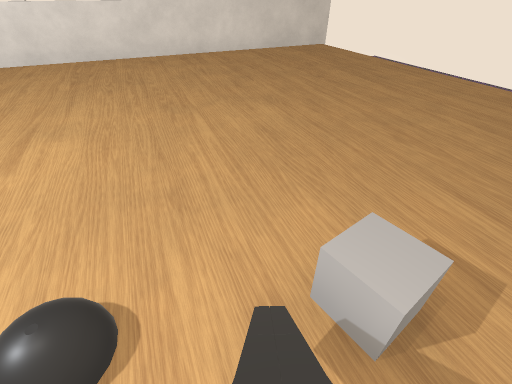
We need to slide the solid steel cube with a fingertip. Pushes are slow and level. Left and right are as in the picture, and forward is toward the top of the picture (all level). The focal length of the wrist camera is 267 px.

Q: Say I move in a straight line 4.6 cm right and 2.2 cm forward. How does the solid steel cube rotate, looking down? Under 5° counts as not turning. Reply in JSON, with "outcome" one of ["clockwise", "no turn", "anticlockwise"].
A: {"outcome": "no turn"}

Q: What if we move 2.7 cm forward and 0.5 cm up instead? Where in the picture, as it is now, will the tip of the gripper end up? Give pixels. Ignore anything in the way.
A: (267, 263)

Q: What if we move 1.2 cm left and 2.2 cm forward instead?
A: (243, 277)

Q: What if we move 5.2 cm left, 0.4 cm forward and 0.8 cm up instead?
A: (144, 304)

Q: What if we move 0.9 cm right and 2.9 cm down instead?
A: (287, 353)

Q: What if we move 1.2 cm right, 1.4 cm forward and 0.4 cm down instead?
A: (294, 297)

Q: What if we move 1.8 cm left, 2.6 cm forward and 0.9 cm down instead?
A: (232, 281)

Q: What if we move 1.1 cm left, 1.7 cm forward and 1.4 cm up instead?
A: (244, 268)
